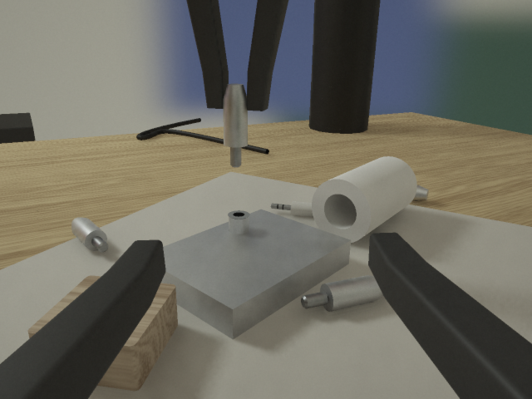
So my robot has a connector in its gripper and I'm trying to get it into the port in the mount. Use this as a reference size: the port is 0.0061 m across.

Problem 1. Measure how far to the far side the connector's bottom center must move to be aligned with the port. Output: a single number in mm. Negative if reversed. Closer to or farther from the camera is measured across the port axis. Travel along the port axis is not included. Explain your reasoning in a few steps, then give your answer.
Bottom at [235, 166], port at [238, 214]
Gap along the axis ≈ 25.7 mm
Pushed straight in, it lands at [236, 214]
Its miss has a component of 0.3 px to the far side
Scale that way ≈ 0.72 px/mm
Offset = 0.3 / 0.72 = 0.4 mm
=> -0.4
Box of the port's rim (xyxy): [232, 212, 244, 216]
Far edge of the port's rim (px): [238, 212]
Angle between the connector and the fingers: 0°
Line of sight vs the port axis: 68°
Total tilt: 0°
